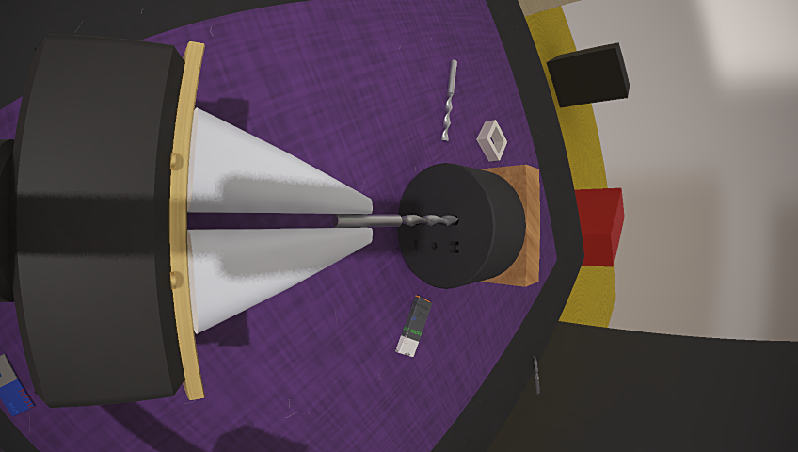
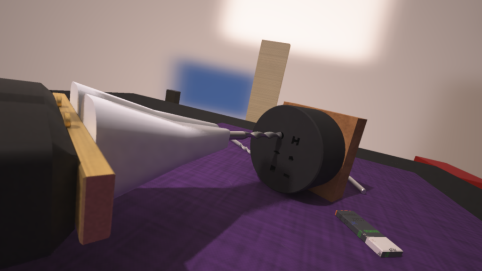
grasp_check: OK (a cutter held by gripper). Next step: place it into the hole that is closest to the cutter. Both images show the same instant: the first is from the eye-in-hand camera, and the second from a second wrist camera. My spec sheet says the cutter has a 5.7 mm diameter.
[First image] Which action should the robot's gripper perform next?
It's lined up and straight, so push it straight in.
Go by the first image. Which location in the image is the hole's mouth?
(454, 220)
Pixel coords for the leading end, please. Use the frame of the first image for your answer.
(454, 220)
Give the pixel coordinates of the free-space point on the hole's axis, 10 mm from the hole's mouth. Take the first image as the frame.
(443, 220)
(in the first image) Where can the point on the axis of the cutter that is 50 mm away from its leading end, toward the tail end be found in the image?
(386, 220)
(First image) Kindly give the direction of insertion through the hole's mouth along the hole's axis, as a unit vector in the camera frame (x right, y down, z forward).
[0.73, 0.00, 0.68]
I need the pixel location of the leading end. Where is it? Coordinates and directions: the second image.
(280, 135)
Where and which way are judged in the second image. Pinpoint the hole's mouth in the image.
(280, 135)
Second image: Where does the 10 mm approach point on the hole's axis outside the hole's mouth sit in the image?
(273, 135)
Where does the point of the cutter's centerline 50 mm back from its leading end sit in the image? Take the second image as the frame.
(235, 135)
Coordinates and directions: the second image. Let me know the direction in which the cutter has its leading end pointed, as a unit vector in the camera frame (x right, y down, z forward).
[0.73, 0.00, 0.68]
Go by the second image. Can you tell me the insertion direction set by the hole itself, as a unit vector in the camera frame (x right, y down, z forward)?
[0.73, 0.00, 0.68]
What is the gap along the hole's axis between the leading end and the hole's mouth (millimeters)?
0 mm
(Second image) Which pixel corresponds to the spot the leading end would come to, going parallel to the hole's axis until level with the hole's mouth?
(280, 135)
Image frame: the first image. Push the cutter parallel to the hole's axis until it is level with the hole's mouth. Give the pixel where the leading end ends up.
(454, 220)
